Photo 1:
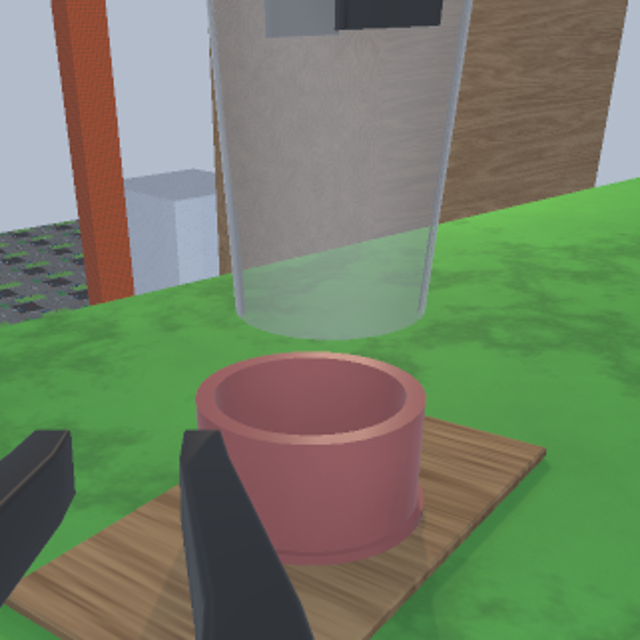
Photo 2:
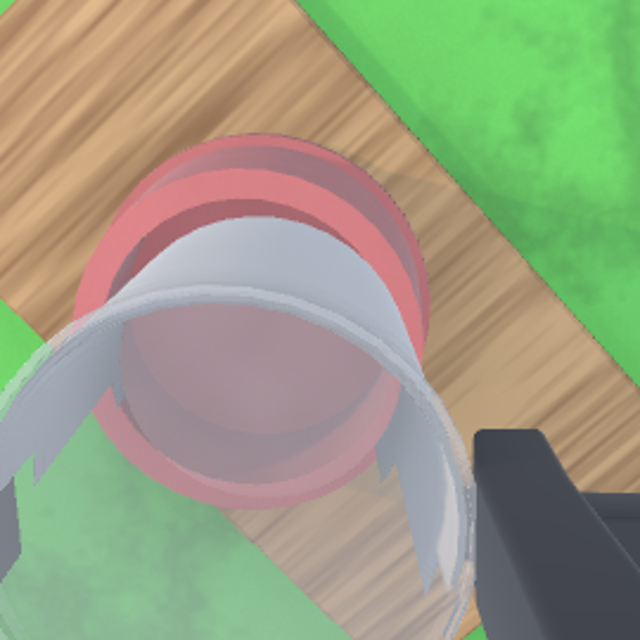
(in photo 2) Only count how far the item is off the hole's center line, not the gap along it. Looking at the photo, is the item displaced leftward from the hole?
No

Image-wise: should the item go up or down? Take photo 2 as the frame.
Down
